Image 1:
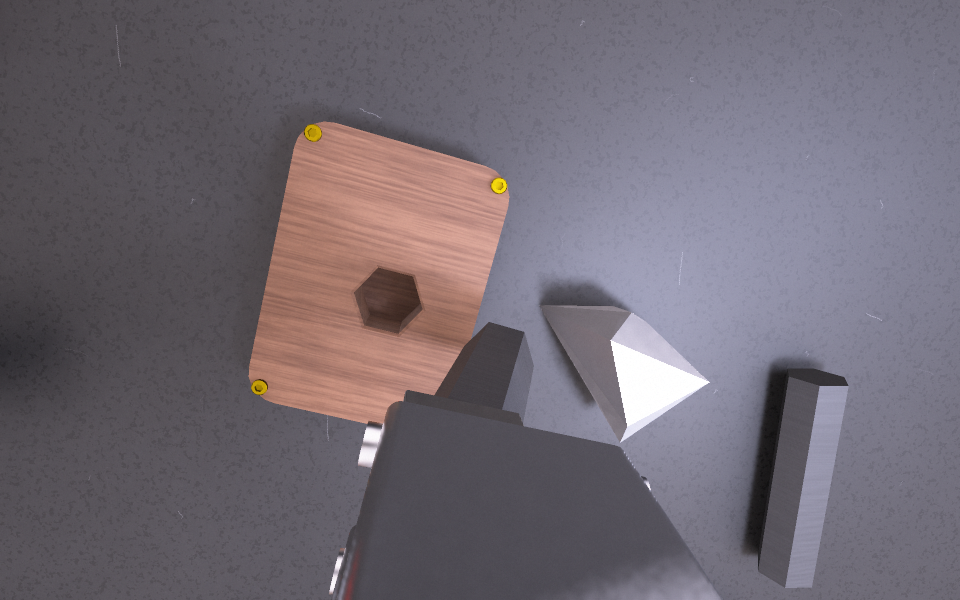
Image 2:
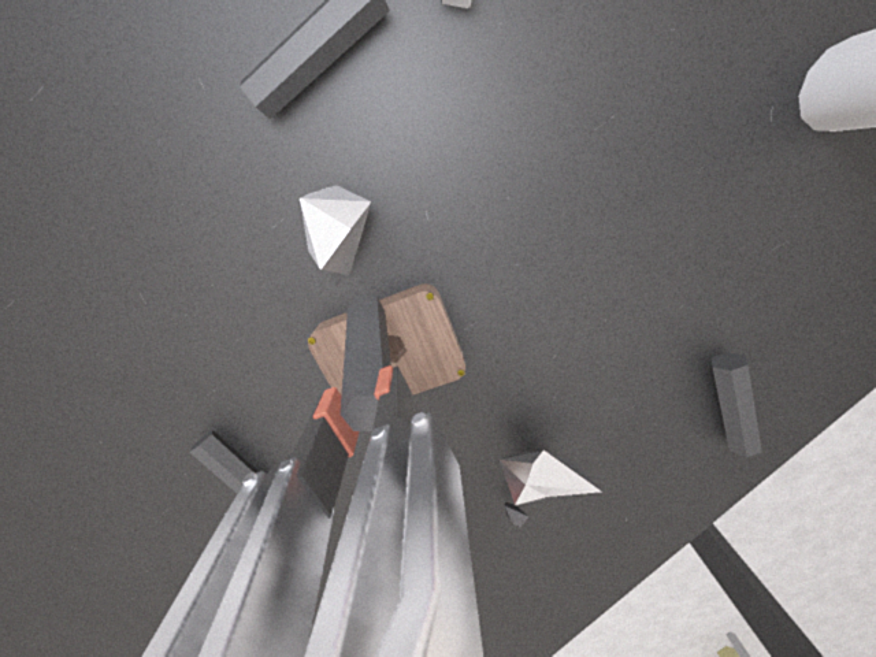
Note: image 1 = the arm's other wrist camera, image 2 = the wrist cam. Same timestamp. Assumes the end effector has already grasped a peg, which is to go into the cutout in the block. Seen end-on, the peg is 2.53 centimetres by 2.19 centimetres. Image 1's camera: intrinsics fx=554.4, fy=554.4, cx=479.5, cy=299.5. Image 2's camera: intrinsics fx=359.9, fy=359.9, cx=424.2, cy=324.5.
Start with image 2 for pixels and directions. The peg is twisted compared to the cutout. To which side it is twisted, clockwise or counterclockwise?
Counterclockwise
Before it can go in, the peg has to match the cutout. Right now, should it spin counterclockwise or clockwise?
clockwise
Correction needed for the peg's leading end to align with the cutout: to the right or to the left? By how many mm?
24.4 mm right
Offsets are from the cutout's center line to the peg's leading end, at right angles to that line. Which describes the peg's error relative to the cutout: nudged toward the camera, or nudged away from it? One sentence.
It's nudged toward the camera.
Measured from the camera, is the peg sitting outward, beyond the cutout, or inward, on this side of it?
Inward
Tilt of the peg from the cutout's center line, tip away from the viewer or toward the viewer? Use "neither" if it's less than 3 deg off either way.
Toward
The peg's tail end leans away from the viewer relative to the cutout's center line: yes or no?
Yes
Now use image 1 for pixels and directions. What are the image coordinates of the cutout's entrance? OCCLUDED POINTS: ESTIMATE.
(388, 301)
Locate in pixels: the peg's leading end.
(498, 355)
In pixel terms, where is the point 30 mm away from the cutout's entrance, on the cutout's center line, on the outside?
(379, 321)
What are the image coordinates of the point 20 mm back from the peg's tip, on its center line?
(490, 376)
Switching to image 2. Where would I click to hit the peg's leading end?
(366, 309)
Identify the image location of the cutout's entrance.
(389, 349)
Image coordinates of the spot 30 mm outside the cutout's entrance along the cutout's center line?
(385, 368)
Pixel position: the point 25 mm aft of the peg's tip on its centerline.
(366, 329)
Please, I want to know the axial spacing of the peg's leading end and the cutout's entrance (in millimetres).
22.8
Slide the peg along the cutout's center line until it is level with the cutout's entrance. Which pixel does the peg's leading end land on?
(371, 299)
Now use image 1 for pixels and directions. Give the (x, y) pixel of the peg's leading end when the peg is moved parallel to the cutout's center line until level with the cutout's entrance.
(492, 337)
